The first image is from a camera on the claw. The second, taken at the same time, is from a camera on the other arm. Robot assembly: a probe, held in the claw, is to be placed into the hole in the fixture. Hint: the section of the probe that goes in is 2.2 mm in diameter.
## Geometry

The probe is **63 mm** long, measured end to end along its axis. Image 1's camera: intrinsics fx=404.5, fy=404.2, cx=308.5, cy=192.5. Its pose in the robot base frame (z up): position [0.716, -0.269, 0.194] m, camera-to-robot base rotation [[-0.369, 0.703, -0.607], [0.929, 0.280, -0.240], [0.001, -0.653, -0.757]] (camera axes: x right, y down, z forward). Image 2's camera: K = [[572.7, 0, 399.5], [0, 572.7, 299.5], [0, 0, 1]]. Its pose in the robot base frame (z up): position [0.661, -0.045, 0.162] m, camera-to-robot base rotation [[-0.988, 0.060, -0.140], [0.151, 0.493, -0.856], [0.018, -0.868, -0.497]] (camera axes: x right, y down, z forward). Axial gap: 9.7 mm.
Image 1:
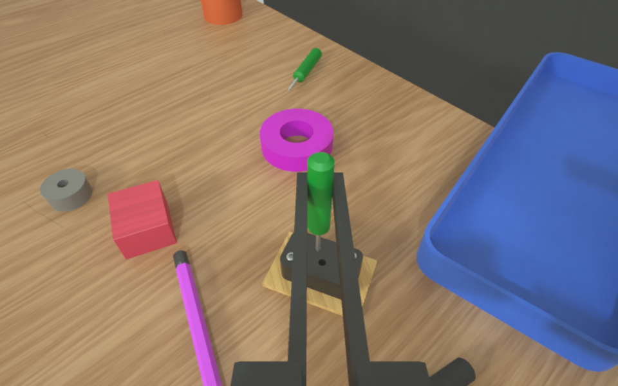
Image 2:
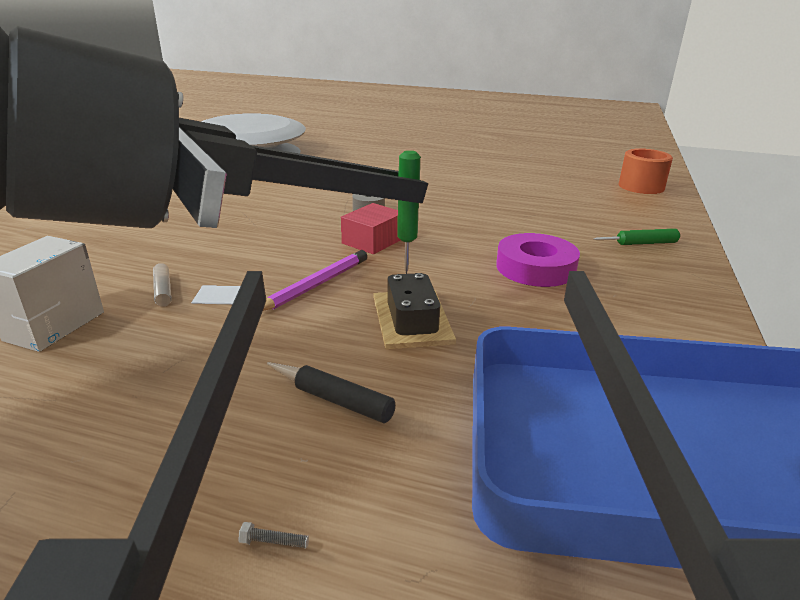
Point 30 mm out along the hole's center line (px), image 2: (409, 239)
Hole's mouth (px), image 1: (322, 262)
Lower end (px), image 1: (317, 251)
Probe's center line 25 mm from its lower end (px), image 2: (407, 228)

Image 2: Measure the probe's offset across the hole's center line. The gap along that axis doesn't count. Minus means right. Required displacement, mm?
-1.2 mm
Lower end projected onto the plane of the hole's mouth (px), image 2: (405, 290)

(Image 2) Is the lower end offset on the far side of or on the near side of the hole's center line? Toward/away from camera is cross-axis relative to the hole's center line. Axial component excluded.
Far side
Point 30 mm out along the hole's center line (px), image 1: (324, 227)
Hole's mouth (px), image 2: (408, 292)
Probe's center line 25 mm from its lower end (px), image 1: (318, 220)
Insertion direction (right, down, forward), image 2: [-0.02, 0.87, 0.50]
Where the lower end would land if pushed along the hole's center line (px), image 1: (317, 262)
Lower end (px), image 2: (406, 273)

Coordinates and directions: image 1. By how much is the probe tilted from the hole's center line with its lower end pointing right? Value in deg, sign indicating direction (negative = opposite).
0
